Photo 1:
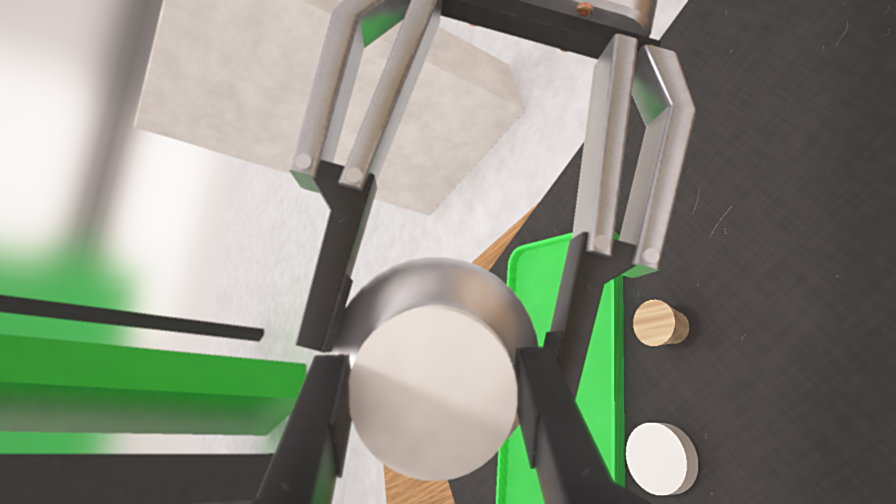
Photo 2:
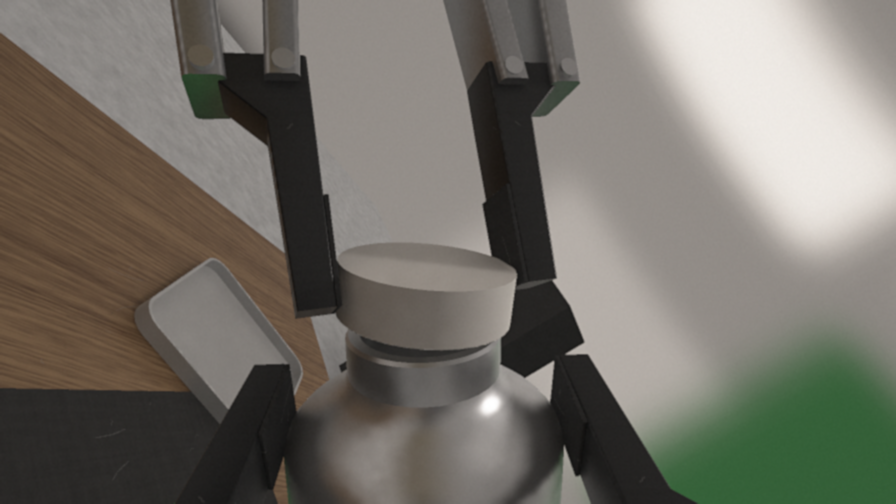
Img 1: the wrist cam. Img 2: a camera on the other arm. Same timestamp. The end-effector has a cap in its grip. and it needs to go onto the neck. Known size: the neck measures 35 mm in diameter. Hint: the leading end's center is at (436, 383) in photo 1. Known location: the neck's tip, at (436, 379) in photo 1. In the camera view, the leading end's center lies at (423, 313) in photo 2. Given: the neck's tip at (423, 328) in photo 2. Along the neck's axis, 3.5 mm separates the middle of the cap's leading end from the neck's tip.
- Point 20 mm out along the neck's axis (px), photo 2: (421, 242)
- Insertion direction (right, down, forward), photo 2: [0.01, 0.97, 0.26]

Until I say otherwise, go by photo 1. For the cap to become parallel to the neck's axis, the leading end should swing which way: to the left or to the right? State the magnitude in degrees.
6° left

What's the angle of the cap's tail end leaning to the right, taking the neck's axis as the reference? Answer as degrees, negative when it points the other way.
-6
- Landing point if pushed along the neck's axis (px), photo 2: (423, 328)
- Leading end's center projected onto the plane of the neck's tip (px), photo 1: (436, 380)

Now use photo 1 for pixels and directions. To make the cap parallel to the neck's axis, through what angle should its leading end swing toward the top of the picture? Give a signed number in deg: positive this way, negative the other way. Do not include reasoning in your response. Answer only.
0
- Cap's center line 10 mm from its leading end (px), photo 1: (432, 392)
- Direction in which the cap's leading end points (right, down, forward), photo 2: [-0.10, 0.97, 0.23]
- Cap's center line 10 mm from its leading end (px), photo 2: (427, 271)

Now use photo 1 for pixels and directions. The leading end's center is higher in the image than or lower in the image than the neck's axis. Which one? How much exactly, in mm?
0.2 mm lower

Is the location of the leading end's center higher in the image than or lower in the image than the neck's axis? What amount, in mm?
0.2 mm lower
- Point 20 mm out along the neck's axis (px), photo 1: (438, 398)
